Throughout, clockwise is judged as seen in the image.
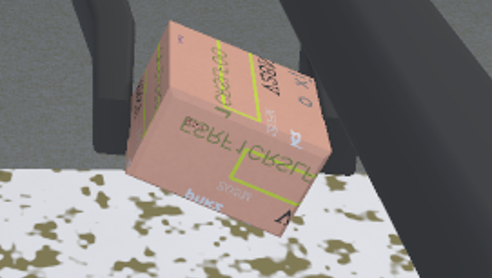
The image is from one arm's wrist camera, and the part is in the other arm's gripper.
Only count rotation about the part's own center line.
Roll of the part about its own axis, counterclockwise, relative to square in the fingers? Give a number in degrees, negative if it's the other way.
-21
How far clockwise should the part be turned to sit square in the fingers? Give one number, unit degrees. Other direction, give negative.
-21
